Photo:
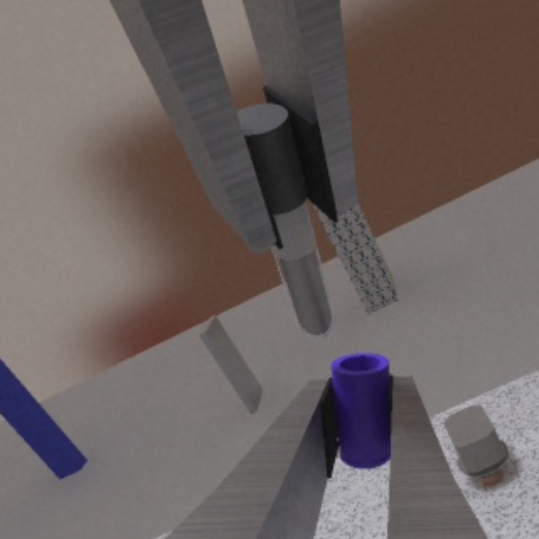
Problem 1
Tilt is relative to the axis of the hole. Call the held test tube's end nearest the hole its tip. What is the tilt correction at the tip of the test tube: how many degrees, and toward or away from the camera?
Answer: 25° toward the camera
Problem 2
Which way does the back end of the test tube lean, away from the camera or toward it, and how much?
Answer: Toward the camera, 25 degrees.
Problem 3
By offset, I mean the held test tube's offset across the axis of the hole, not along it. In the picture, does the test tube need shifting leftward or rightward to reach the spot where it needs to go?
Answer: It needs shifting rightward.
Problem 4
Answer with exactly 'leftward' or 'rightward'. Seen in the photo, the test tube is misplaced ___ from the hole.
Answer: leftward
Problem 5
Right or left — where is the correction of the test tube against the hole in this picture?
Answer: Right
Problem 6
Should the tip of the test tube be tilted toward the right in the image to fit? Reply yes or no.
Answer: no
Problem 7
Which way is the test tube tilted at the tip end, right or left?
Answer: Right
